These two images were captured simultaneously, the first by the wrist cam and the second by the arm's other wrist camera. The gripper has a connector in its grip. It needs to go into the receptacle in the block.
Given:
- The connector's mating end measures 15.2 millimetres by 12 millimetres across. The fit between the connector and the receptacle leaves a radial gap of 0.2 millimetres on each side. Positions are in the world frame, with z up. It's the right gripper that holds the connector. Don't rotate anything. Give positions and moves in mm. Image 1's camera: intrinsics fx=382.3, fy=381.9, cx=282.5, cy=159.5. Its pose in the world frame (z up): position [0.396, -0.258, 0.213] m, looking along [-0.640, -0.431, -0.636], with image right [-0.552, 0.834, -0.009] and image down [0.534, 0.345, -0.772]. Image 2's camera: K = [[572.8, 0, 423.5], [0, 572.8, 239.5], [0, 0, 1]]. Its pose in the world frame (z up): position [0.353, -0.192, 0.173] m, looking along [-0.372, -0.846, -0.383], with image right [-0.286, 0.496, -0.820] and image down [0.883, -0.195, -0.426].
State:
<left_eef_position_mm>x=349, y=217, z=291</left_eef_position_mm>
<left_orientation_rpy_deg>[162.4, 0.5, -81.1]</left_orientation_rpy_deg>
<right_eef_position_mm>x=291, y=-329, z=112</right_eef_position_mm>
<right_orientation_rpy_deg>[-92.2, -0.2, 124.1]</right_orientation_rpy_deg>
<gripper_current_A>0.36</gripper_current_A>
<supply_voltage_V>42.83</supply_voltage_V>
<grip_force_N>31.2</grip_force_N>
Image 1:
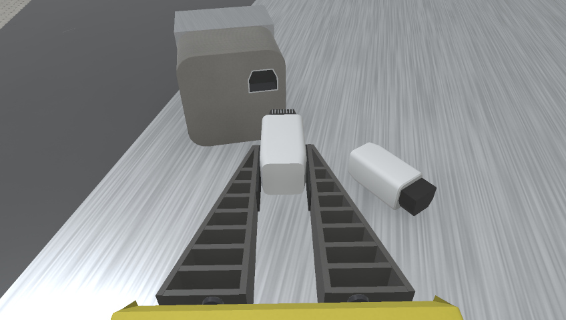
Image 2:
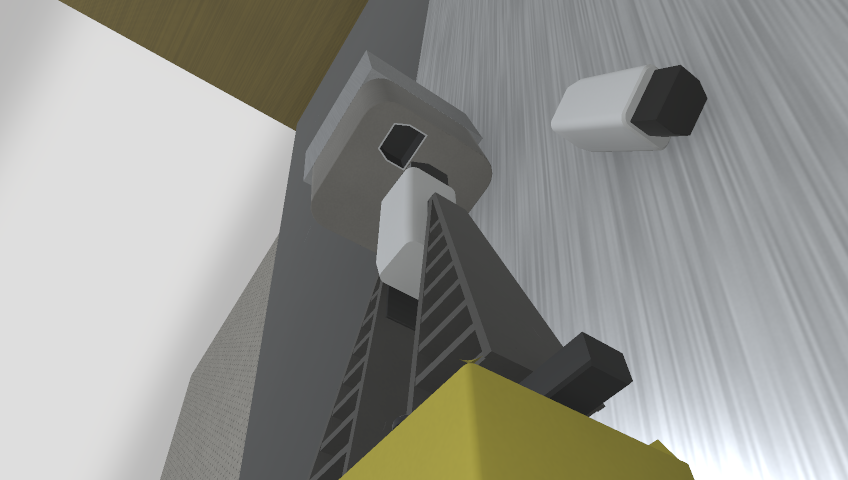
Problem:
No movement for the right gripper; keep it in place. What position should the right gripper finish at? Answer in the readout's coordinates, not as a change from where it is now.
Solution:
x=291, y=-329, z=112
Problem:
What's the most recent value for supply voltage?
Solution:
42.83 V
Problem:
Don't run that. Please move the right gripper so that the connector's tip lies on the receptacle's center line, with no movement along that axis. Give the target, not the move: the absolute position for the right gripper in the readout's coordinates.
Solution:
x=293, y=-331, z=111
